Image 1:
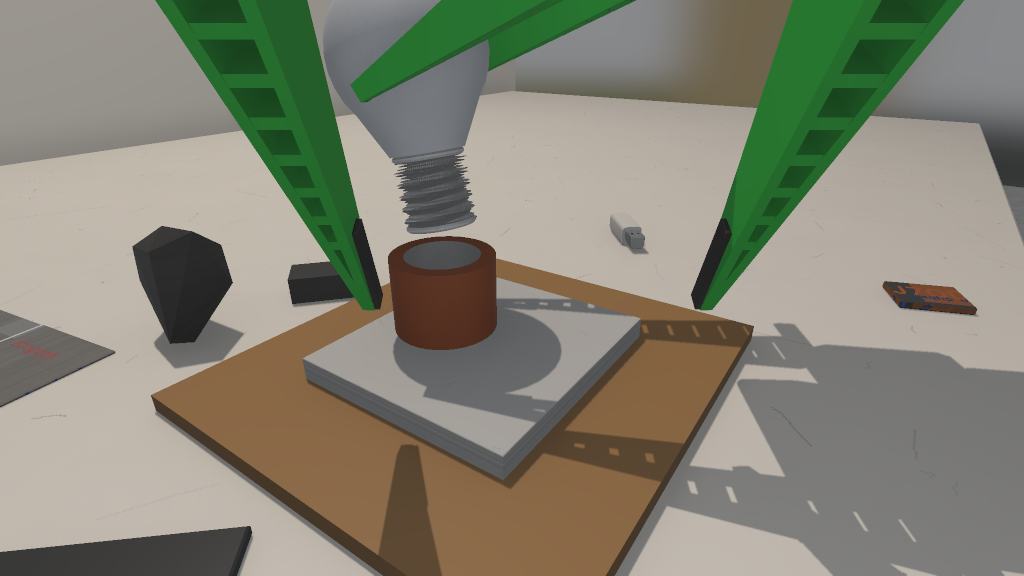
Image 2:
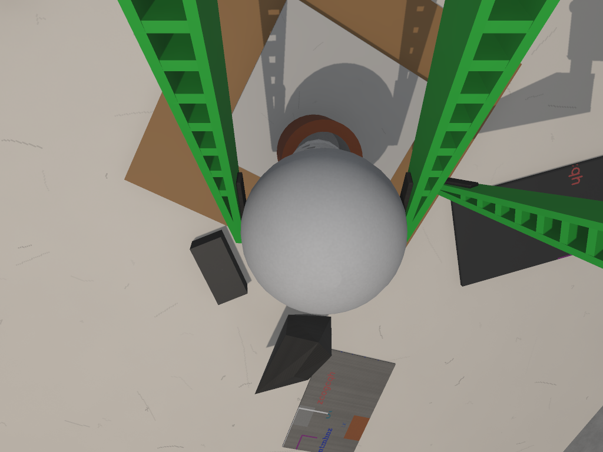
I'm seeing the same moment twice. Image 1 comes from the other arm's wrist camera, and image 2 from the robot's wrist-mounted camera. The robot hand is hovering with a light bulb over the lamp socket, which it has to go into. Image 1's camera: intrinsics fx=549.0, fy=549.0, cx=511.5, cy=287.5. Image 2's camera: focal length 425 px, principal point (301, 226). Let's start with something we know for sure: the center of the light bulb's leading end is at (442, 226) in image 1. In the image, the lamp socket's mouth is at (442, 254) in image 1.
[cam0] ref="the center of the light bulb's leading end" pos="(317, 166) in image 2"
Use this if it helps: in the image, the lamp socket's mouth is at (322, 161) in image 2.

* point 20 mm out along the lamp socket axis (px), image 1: (439, 199)
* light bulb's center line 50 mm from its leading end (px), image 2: (322, 219)
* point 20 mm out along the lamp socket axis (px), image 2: (331, 170)
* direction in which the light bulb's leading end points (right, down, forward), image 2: [0.00, -0.48, 0.88]
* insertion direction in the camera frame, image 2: [-0.13, -0.33, 0.94]
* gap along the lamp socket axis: 9 mm
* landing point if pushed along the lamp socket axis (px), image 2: (314, 163)
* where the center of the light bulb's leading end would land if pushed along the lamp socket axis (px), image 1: (443, 250)
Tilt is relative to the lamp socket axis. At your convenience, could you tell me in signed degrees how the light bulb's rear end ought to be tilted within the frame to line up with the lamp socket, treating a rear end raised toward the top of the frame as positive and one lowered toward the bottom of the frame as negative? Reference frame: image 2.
+10°
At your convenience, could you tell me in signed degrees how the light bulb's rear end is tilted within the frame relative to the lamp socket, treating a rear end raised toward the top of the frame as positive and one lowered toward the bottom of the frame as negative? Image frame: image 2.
-10°
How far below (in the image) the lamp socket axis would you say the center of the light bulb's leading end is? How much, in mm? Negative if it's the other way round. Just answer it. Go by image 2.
0
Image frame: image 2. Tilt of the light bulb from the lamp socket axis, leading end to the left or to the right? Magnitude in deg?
right, 8 degrees
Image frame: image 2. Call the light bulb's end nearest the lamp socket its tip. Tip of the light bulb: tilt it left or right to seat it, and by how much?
Left by 8°
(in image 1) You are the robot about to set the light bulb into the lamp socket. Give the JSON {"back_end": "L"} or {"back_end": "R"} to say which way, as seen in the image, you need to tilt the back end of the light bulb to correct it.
{"back_end": "R"}
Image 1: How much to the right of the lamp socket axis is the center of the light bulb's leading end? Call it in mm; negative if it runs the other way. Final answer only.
1
